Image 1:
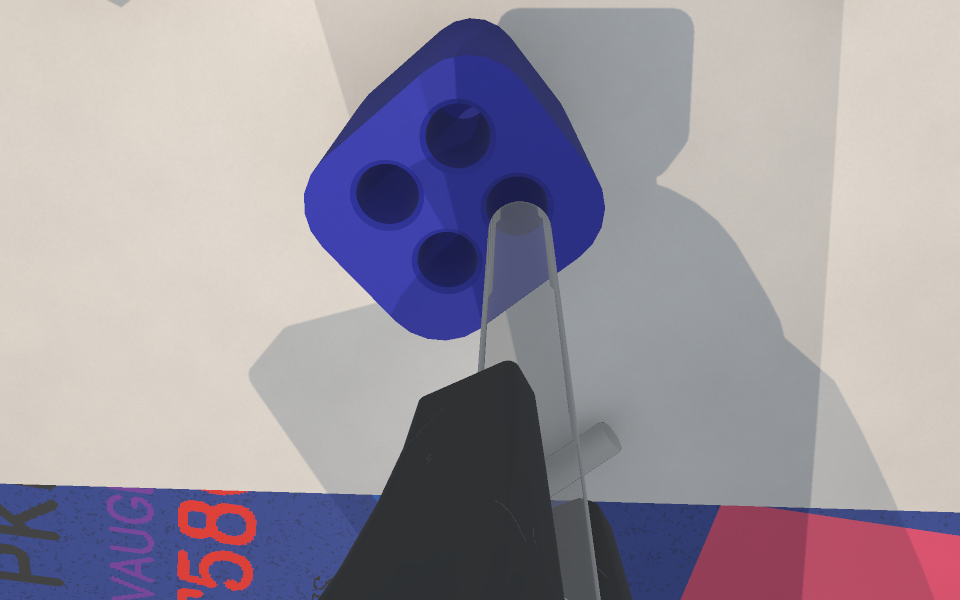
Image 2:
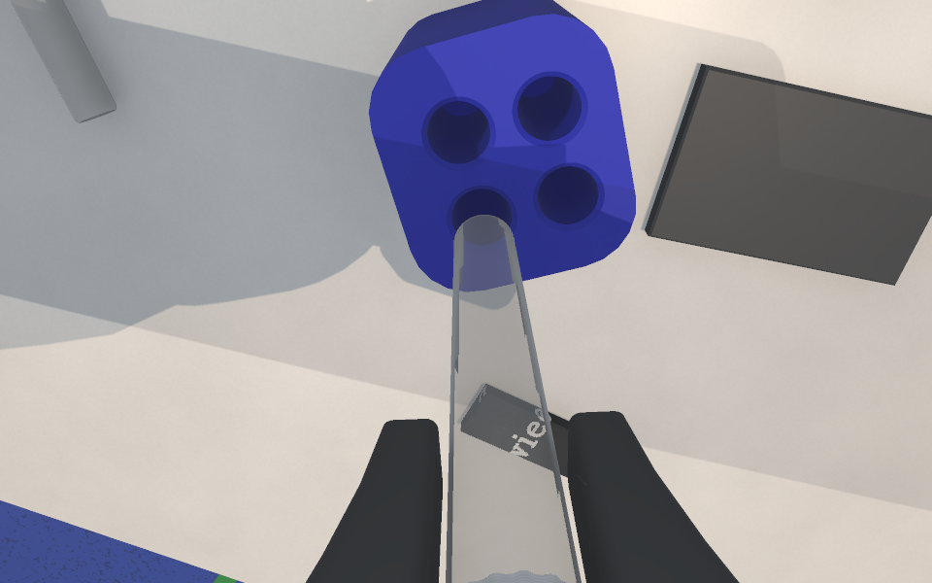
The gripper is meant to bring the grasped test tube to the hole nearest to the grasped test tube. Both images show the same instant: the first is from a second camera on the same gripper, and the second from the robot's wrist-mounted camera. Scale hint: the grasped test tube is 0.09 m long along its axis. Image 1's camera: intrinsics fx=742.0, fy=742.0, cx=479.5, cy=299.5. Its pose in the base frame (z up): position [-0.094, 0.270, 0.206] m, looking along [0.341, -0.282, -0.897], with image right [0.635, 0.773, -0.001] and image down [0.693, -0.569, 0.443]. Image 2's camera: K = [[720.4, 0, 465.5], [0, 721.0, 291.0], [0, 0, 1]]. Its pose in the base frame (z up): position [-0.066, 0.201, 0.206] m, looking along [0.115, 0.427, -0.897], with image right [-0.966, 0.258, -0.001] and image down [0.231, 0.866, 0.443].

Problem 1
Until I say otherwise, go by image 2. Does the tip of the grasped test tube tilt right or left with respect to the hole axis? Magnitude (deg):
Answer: left, 1 degree
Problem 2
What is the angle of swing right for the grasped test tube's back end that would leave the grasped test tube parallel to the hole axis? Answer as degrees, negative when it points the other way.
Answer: -1
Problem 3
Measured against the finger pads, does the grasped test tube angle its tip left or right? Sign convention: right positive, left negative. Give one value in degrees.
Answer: -1
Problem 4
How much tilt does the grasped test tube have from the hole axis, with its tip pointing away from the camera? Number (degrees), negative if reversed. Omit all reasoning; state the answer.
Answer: 2
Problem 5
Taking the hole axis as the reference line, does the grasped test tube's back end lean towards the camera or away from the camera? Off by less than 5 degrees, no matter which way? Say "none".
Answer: none
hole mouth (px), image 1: (517, 208)
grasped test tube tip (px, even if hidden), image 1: (519, 229)
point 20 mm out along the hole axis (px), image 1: (522, 251)
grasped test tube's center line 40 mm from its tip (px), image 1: (523, 352)
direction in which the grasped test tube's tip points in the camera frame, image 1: [0.04, -0.45, 0.89]
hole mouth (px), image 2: (481, 219)
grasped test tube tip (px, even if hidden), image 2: (483, 241)
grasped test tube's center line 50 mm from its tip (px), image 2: (497, 398)
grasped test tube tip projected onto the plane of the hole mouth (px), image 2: (482, 219)
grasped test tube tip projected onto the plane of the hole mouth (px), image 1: (516, 207)
